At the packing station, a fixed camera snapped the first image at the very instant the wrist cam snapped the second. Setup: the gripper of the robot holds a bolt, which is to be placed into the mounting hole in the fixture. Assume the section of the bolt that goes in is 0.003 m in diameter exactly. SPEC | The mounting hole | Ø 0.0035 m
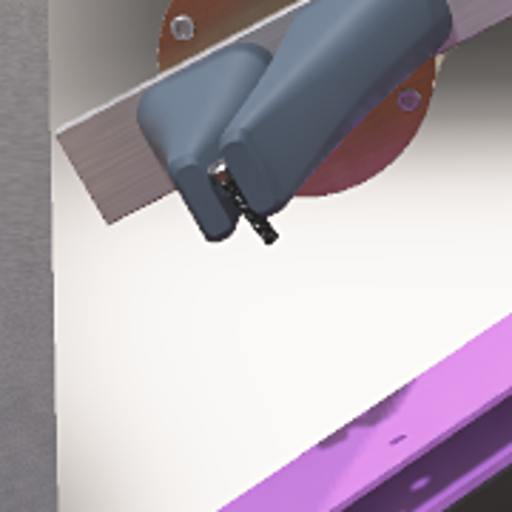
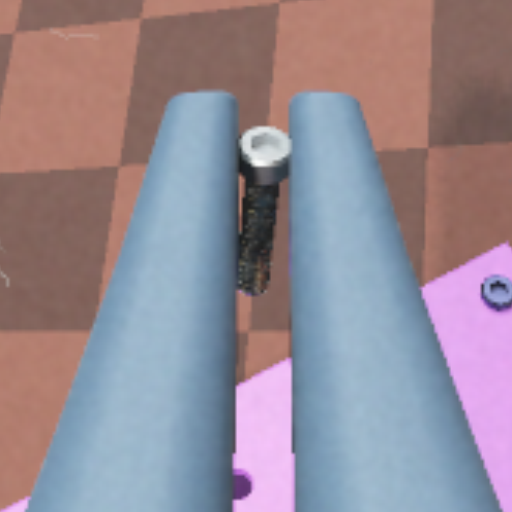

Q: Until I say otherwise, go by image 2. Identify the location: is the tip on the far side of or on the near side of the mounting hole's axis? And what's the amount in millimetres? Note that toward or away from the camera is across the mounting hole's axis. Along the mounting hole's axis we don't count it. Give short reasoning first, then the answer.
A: Image 2: tip at (251, 283), mounting hole at (237, 484)
Image 1: tip at (272, 240), mounting hole at (397, 440)
Let g be the gap along the axis, d the offset away from image 2's camera, and s the offset to the right in image 2
s ≈ 1.8 mm
In image 2 it looks 15.9 mm out along the axis: 0.4 g + 0.92 d - 0.01 s = 15.9
In image 1 it looks 38.9 mm out along the axis: 0.96 g - 0.27 d + 0.06 s = 38.9
Solving: g = 40.3 mm, d = -0.2 mm
So: 0.2 mm to the near side
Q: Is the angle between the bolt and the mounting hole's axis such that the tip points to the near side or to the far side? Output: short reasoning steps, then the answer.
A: If it were straight, the bolt would be seen about 31° from end-on
It's seen about 42° from end-on
Its tail end leans 42 - 31 = 11° to the far side, so its tip points to the near side
So: Near side
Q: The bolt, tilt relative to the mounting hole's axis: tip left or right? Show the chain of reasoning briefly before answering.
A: Tip at (251, 283)
10 mm back along its center line: (260, 200)
If it were straight, that would be at (251, 218)
The difference has a component of 9.7 px right
At about 12.26 px/mm, that's 9.7 / 12.26 = 0.8 mm
Its tail end leans asin(0.8 / 10) = 5° that way, so its tip points left
So: Left
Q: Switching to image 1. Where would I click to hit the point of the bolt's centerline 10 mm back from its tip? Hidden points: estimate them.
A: (238, 194)
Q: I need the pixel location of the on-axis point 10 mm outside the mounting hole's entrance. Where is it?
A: (368, 390)
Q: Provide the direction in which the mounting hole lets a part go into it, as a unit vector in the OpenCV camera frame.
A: [0.48, 0.86, 0.17]
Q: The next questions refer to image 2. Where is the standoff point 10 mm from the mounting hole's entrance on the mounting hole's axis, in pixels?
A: (236, 442)
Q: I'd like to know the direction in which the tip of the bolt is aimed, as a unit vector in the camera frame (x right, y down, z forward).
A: [-0.07, 0.84, 0.54]
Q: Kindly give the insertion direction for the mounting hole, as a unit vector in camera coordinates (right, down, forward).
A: [0.00, 0.73, 0.68]
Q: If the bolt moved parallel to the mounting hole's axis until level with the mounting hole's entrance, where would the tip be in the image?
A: (254, 484)
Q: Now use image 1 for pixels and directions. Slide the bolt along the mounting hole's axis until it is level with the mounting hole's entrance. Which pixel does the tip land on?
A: (387, 444)
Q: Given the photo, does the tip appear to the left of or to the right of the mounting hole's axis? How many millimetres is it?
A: 1.7 mm left
